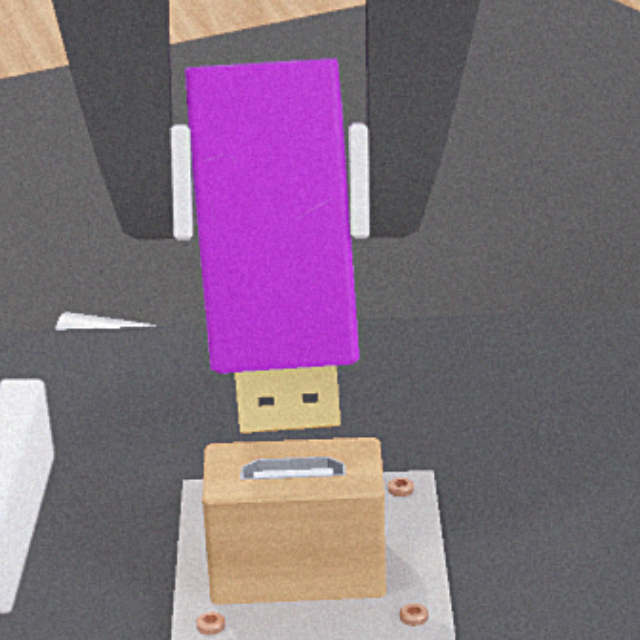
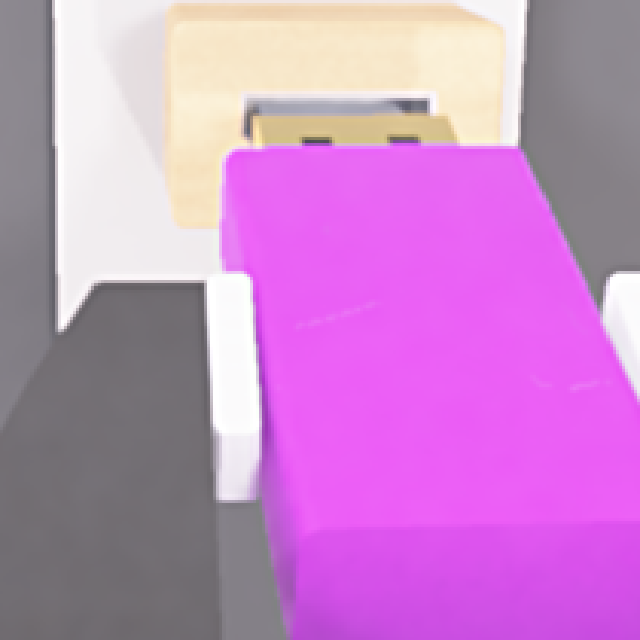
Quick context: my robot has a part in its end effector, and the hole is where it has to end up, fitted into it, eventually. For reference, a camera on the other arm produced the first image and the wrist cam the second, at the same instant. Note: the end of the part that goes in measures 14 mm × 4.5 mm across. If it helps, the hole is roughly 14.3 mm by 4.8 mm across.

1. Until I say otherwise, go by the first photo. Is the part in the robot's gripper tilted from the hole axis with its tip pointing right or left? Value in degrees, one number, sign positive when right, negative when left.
2
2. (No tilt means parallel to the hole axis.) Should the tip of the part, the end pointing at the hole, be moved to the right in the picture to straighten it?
No
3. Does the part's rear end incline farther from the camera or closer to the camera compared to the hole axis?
Farther
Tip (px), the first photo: [290, 426]
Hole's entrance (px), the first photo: [292, 467]
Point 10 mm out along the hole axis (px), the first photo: [289, 407]
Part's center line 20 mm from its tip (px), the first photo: [279, 284]
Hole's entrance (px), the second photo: [337, 127]
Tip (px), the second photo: [348, 141]
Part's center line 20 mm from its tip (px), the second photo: [394, 285]
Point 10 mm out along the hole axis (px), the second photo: [354, 149]
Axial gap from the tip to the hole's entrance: 7 mm
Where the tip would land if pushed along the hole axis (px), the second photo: [337, 127]
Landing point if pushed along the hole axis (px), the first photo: [292, 468]
